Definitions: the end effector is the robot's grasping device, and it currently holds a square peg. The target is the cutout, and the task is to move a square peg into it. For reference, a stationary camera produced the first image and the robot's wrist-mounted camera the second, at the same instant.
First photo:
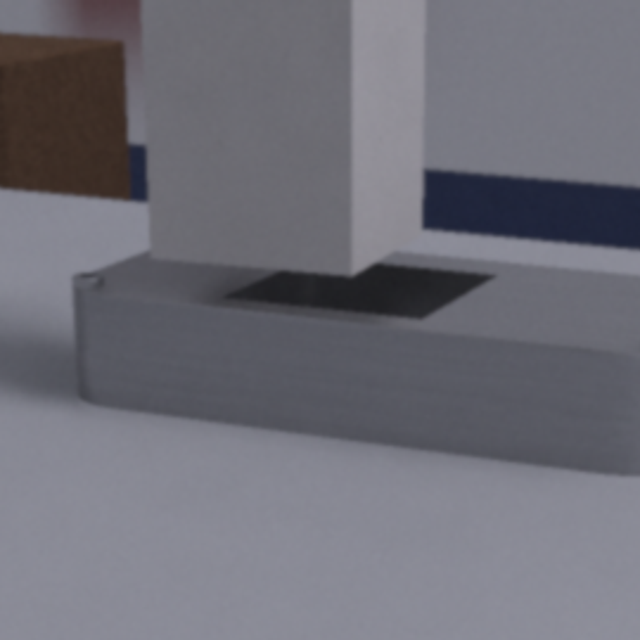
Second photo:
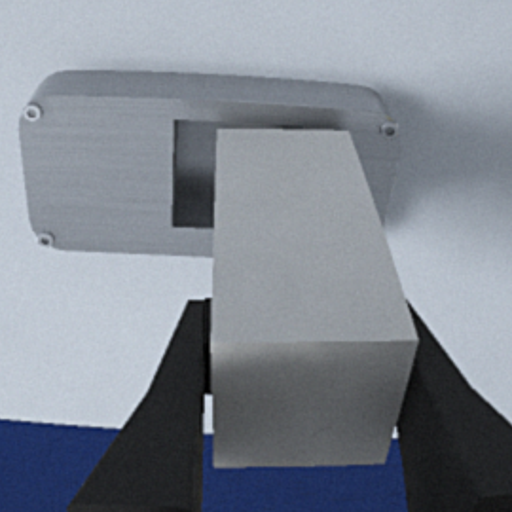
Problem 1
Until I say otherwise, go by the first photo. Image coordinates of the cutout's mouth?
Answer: (363, 286)
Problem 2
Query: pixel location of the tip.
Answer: (290, 246)
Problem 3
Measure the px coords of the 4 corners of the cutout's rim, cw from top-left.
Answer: (220, 297), (311, 256), (498, 275), (421, 319)
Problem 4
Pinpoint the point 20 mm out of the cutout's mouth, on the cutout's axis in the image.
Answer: (363, 175)
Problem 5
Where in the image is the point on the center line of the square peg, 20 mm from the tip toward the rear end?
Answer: (289, 135)
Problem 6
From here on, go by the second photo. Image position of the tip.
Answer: (280, 186)
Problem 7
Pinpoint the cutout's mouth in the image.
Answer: (234, 178)
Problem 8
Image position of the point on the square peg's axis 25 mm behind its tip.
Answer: (286, 232)
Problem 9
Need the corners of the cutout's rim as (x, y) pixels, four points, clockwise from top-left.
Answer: (173, 119), (303, 126), (289, 232), (171, 226)
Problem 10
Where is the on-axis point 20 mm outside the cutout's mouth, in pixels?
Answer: (235, 213)
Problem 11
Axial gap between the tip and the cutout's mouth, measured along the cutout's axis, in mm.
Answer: 6.4 mm
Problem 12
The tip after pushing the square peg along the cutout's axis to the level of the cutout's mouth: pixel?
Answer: (279, 176)
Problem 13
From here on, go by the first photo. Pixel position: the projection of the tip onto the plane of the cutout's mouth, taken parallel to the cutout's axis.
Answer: (290, 280)
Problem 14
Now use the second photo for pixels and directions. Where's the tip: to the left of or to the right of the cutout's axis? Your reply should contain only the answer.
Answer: right
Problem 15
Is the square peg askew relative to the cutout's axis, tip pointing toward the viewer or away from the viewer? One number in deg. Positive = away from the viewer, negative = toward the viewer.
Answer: 0
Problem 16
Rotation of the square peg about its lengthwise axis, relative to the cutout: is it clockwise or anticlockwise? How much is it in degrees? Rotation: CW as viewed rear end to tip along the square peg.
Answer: 3° anticlockwise
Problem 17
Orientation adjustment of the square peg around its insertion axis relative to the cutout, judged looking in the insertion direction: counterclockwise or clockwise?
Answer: clockwise
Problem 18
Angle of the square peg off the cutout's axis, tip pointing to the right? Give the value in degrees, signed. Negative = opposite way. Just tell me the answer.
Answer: 0
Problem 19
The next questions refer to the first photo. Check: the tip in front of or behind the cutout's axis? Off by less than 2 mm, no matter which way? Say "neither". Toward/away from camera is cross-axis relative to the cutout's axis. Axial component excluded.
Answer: behind
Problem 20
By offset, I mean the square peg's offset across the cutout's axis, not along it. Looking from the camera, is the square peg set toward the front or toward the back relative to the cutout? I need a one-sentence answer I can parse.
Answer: It is set toward the back.
